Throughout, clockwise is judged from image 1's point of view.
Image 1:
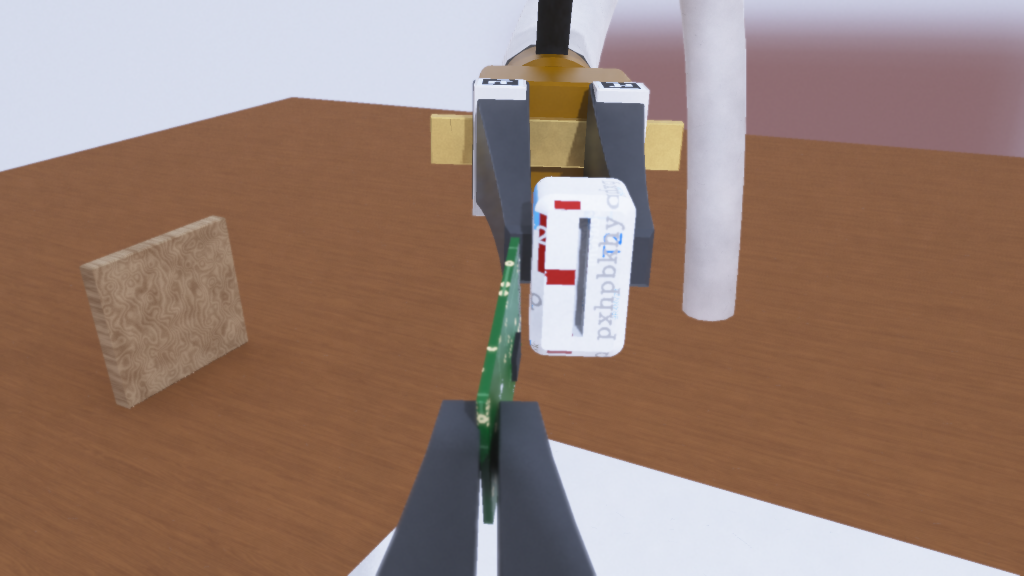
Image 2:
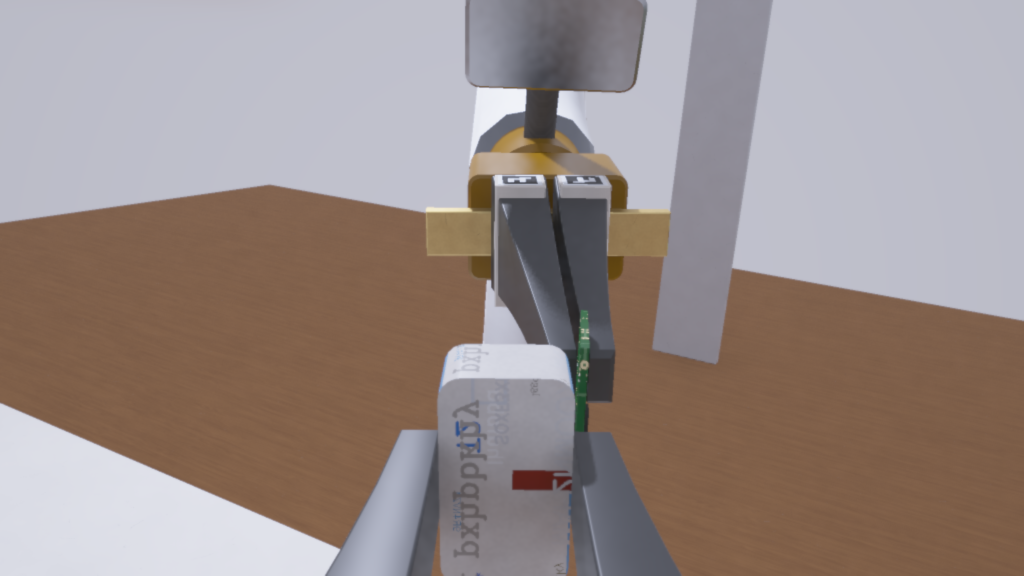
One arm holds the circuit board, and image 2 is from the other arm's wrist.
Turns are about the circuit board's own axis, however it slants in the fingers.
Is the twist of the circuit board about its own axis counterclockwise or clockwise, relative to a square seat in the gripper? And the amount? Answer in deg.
2.9 deg counterclockwise
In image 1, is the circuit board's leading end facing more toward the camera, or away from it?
away
